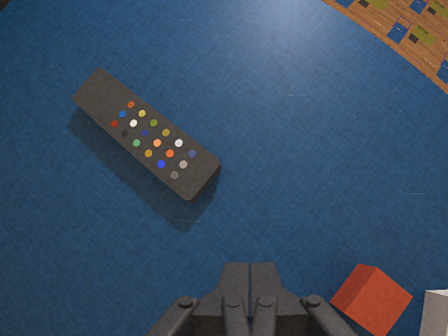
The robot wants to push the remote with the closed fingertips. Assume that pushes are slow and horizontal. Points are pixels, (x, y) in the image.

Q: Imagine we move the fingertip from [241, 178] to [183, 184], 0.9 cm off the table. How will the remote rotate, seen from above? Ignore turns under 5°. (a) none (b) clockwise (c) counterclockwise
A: b
